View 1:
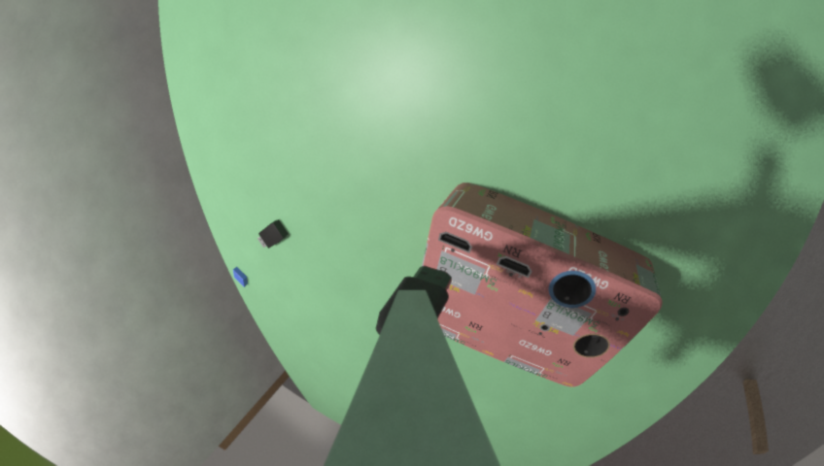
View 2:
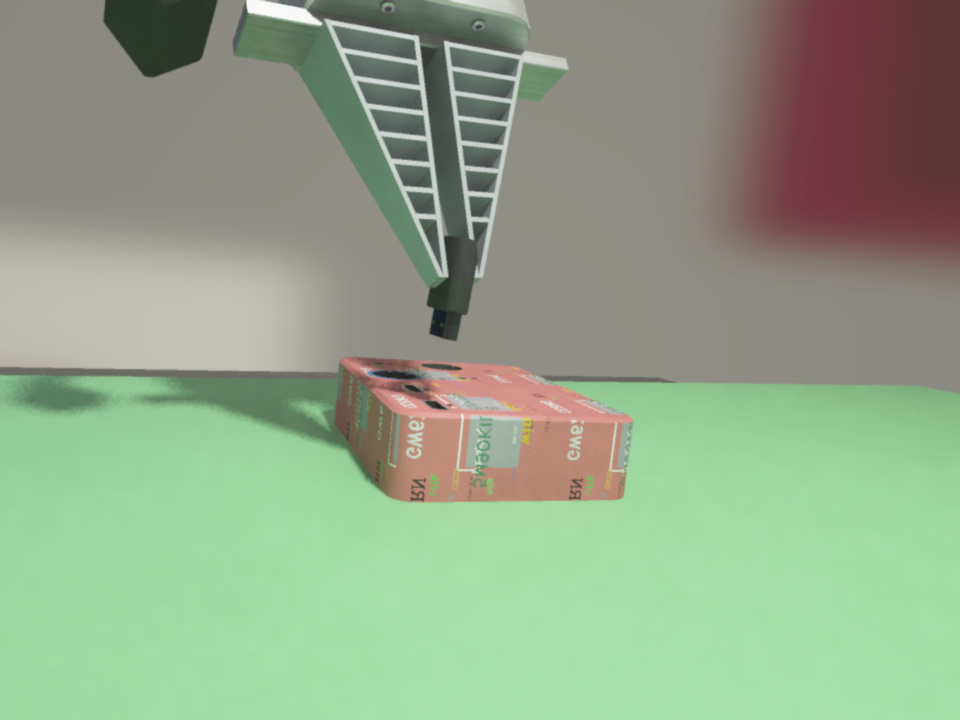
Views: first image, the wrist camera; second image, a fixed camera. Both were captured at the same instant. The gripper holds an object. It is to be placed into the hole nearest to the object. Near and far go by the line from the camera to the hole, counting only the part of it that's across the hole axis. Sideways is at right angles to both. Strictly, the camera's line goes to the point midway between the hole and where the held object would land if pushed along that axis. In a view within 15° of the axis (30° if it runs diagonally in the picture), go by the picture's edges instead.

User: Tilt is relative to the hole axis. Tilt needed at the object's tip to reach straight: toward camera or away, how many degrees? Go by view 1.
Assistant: Away, 5.3°
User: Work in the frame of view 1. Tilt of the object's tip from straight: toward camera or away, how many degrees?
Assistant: Toward, 5.3°
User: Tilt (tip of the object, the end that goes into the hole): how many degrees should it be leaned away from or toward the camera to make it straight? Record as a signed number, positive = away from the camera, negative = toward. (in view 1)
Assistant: 5.3°
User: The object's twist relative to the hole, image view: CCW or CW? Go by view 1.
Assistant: CCW
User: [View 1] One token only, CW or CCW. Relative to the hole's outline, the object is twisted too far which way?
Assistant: CCW
